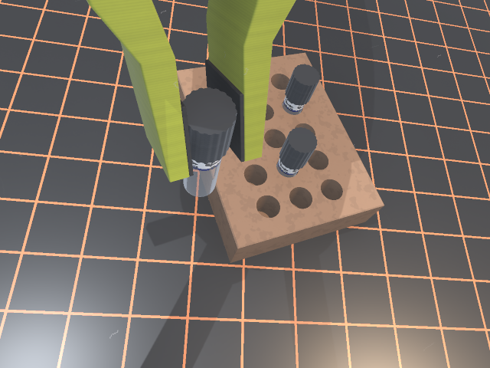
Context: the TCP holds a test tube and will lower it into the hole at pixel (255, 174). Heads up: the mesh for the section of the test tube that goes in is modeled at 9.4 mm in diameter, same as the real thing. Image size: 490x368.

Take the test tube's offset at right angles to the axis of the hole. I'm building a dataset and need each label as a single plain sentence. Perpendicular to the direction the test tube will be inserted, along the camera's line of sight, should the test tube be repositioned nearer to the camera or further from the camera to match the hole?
It should be repositioned further from the camera.
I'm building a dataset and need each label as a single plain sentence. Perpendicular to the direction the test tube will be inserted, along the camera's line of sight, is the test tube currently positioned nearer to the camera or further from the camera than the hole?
It is positioned nearer to the camera.
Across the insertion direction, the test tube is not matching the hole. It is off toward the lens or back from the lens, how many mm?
Toward the lens, 32 mm.
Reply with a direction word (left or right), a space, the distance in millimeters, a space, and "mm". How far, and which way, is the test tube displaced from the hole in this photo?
left 17 mm
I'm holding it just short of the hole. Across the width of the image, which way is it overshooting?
To the left.
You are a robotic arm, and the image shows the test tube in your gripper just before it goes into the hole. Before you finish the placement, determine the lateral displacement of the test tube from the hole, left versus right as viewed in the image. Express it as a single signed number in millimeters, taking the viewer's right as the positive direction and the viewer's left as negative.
-17 mm
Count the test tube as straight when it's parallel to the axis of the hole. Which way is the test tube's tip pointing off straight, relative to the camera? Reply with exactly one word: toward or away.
away
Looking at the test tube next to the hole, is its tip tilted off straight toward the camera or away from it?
Its tip is tilted off away from the camera.
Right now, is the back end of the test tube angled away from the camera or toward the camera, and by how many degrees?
Toward the camera, 4 degrees
